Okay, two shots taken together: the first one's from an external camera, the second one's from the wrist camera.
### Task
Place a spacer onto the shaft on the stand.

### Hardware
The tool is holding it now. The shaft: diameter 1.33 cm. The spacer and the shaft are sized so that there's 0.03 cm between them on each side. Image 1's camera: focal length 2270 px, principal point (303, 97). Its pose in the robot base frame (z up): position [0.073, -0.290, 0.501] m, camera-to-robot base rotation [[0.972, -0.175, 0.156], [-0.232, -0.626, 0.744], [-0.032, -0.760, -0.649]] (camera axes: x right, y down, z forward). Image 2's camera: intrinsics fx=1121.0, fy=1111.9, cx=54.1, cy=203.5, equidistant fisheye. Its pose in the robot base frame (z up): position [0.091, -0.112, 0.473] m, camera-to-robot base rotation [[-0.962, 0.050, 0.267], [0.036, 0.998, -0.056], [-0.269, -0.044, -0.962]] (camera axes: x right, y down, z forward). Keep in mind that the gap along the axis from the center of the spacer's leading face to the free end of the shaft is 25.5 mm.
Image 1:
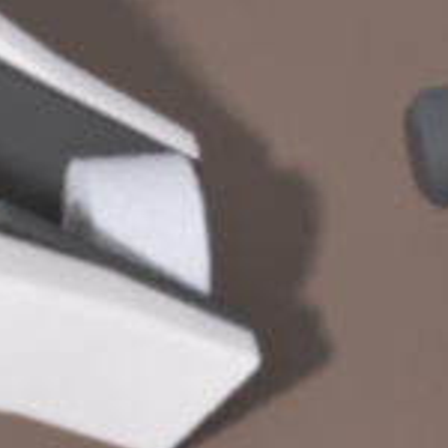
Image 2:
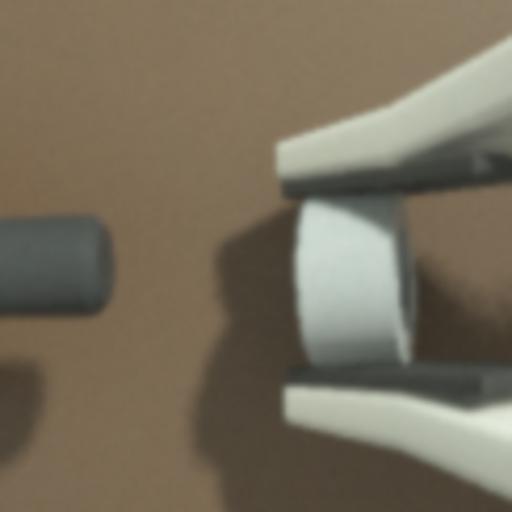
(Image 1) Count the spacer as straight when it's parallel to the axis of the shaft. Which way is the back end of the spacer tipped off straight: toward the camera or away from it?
The back end is tipped toward the camera.
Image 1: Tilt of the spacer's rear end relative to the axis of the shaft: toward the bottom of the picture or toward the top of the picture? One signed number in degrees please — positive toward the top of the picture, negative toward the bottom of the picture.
7
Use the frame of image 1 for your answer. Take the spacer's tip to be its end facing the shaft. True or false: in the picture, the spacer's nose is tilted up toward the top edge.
False
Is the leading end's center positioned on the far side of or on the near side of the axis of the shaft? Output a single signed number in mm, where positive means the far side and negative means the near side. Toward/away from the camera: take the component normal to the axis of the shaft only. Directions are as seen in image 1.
10.9
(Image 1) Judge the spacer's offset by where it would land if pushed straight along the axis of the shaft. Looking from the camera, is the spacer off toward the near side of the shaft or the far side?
Far side
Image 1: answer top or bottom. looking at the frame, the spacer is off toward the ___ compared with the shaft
bottom
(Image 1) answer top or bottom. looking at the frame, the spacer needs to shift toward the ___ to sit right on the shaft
top
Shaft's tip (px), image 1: (415, 152)
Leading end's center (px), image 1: (187, 254)
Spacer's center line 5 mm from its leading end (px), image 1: (143, 257)
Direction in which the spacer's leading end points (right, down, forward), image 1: [0.96, -0.05, 0.26]
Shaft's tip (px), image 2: (106, 264)
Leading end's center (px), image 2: (314, 281)
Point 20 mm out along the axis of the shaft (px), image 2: (265, 258)
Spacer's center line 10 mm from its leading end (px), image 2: (388, 278)
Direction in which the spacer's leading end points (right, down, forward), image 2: [-0.91, 0.06, 0.42]
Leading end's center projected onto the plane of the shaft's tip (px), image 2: (127, 288)
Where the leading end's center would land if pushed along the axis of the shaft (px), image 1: (407, 212)
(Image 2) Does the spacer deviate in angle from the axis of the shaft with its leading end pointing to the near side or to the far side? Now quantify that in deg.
Far side, 9°
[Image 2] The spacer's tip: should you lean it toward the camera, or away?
toward
